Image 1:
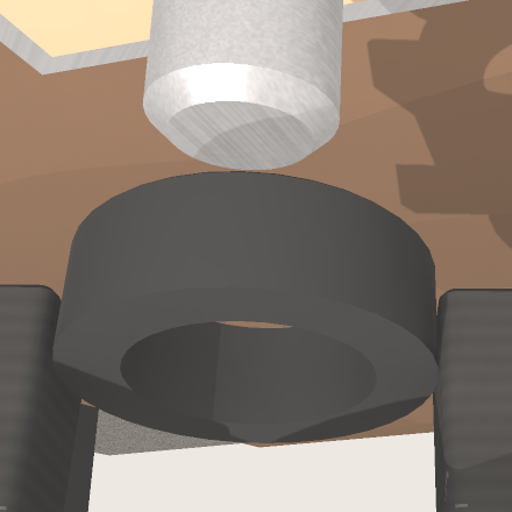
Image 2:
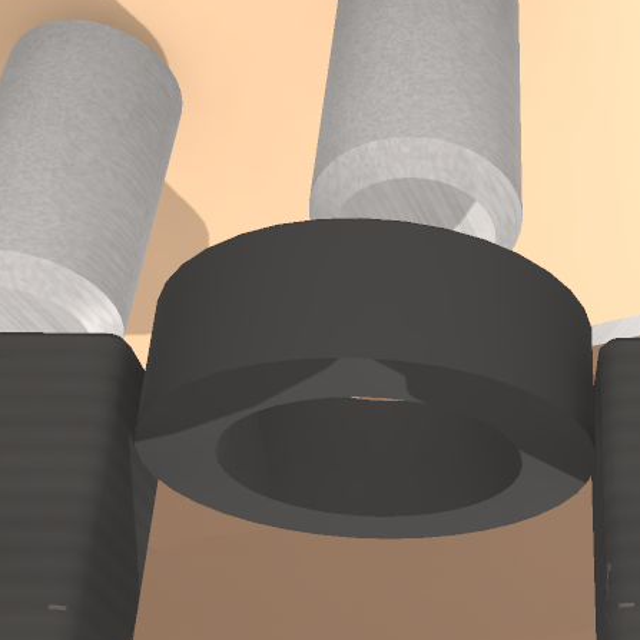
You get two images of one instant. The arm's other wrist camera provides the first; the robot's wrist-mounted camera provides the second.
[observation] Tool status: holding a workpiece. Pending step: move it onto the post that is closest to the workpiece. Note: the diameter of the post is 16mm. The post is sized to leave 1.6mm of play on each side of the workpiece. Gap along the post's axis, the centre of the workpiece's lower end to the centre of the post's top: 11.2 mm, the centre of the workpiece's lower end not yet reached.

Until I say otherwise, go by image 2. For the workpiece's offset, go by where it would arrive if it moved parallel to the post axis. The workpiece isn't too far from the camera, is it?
No, it isn't.
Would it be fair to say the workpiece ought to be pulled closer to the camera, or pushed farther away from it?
pushed
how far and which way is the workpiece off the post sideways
2.0 mm left
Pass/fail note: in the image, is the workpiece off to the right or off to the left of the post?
Off to the left
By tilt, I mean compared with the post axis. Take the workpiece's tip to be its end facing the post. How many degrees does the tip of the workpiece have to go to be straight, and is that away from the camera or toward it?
10°, away from the camera
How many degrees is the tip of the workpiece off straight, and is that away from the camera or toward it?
10°, toward the camera
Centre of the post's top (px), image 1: (241, 138)
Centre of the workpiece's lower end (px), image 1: (258, 274)
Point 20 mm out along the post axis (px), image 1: (226, 375)
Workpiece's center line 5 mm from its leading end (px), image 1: (254, 330)
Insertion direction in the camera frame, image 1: [0.00, -0.95, 0.30]
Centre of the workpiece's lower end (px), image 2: (380, 338)
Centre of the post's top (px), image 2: (415, 237)
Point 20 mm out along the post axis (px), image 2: (401, 462)
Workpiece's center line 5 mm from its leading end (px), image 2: (375, 405)
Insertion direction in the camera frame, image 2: [-0.04, -0.79, 0.62]
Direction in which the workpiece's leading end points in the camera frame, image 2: [-0.02, -0.88, 0.47]
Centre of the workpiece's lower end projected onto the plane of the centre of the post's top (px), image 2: (389, 219)
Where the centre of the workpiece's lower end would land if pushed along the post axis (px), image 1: (265, 148)
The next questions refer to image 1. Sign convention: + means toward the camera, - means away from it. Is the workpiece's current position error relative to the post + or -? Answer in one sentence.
The error is -.
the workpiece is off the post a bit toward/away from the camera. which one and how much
away, 1.5 mm
